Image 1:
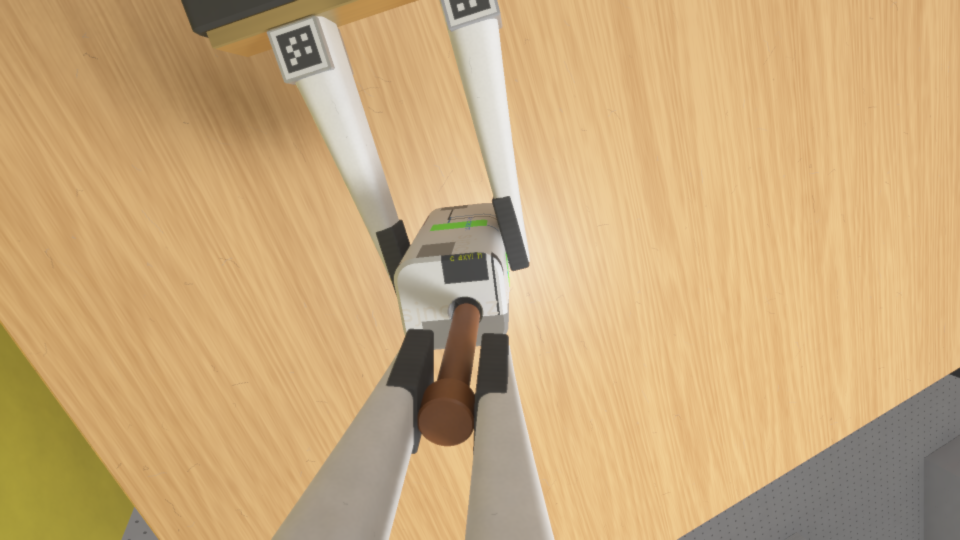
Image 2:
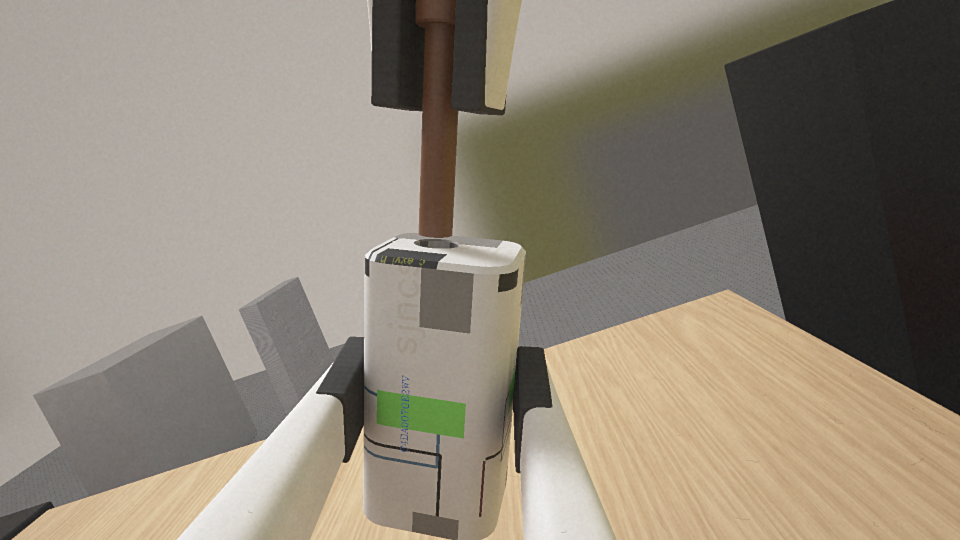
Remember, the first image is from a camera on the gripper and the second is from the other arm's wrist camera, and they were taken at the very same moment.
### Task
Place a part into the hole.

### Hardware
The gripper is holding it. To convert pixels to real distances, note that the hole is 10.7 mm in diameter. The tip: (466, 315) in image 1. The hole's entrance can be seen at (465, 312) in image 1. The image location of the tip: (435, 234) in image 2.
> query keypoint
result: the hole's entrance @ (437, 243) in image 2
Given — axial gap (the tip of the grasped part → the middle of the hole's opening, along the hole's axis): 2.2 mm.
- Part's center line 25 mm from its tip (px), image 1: (459, 354)
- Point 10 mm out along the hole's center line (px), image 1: (462, 326)
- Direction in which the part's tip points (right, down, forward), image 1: [0.06, -0.34, 0.94]
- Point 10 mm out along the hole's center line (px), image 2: (438, 203)
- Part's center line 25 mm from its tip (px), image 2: (439, 129)
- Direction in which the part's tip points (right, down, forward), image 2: [-0.06, 0.96, 0.26]
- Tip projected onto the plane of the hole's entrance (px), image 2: (435, 243)
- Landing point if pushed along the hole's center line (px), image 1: (467, 312)
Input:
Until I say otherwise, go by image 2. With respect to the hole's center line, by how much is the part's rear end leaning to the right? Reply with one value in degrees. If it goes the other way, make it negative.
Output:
0
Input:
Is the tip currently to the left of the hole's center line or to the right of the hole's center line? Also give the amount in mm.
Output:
Left, 0.5 mm
